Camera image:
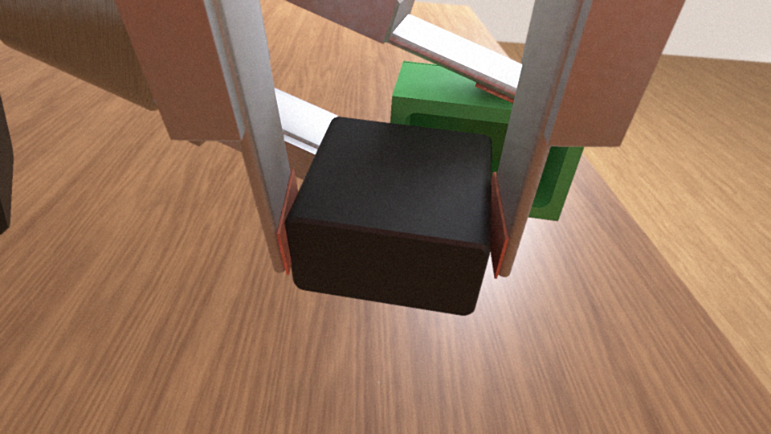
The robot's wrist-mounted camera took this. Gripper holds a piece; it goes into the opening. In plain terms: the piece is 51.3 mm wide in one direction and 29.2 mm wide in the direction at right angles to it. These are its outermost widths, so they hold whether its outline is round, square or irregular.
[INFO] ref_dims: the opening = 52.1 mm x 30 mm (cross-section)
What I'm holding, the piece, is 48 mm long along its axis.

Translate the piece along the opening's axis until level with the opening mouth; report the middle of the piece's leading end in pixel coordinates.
x=408, y=156
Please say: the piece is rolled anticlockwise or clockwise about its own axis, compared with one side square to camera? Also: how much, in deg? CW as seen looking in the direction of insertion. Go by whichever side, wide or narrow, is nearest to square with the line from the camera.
anticlockwise, 6°
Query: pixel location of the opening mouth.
x=480, y=162
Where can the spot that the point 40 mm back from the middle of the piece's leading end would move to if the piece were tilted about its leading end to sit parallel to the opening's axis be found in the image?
x=391, y=239
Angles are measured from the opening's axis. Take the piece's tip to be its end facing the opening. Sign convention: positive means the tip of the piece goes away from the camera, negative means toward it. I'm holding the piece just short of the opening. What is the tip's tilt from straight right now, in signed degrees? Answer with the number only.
-6
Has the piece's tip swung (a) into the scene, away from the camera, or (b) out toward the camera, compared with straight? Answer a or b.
b
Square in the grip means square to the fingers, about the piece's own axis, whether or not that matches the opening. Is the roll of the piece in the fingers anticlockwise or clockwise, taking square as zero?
clockwise
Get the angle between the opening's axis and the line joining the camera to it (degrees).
31°
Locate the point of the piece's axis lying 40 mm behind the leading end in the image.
x=387, y=249
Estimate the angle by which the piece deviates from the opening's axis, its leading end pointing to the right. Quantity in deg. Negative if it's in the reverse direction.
1
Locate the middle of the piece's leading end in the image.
x=407, y=161
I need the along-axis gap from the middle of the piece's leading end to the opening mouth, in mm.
3.4 mm
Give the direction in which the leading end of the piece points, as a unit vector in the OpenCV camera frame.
[0.17, -0.68, 0.71]
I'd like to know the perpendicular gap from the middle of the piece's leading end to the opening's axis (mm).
23.6 mm
